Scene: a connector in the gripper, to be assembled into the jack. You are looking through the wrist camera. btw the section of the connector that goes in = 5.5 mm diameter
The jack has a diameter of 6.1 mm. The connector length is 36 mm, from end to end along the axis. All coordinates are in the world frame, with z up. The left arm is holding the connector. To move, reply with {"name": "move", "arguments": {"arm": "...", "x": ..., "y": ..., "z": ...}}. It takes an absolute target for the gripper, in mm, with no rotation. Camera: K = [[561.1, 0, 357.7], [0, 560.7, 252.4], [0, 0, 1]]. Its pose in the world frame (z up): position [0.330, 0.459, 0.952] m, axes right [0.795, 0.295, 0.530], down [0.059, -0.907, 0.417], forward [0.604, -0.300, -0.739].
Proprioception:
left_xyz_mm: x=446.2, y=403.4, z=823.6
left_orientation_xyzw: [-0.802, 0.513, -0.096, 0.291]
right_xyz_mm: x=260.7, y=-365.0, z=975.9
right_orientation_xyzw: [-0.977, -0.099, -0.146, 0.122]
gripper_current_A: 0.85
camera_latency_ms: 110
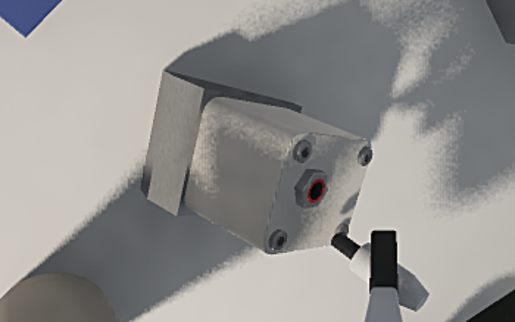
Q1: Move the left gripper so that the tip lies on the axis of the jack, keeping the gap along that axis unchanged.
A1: {"name": "move", "arguments": {"arm": "left", "x": 433.5, "y": 418.9, "z": 828.7}}

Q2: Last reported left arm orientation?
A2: [-0.802, 0.513, -0.096, 0.291]
